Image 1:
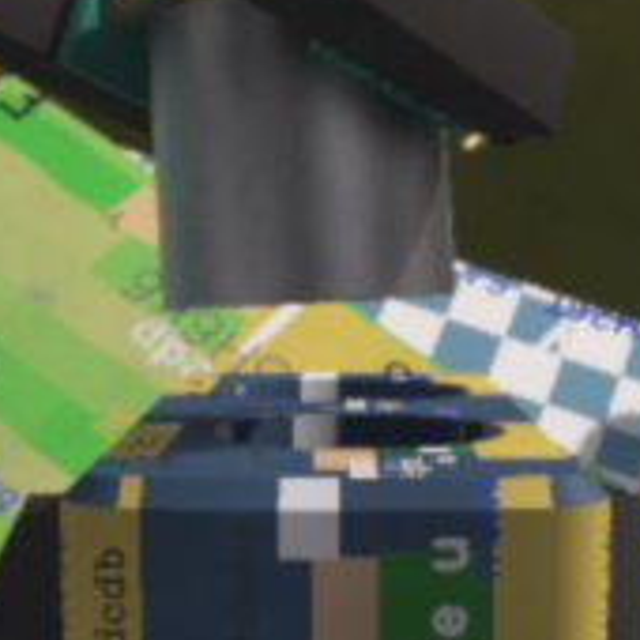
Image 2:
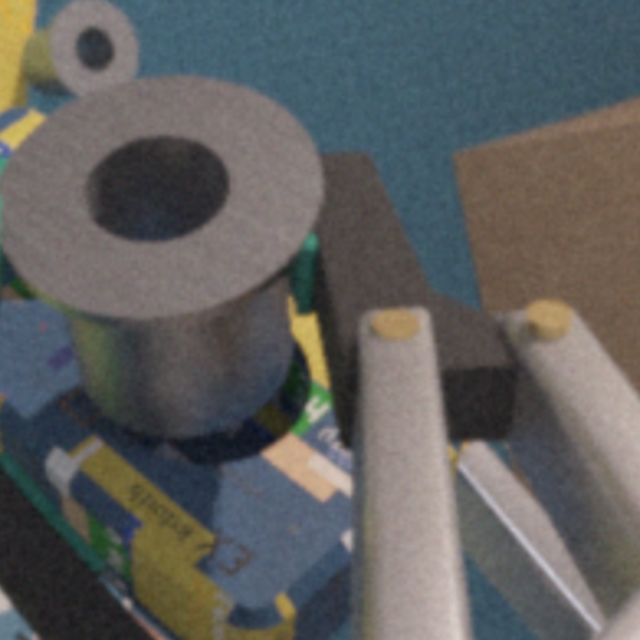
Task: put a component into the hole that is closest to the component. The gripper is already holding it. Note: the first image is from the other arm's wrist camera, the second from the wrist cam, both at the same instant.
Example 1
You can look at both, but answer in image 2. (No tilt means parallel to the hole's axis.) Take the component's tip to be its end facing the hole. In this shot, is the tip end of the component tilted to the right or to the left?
It's tilted to the right.
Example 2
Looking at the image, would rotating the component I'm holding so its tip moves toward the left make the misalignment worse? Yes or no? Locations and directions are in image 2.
No
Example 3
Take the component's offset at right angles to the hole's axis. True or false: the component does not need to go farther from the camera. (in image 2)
False
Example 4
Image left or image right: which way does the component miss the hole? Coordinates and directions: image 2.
Image left
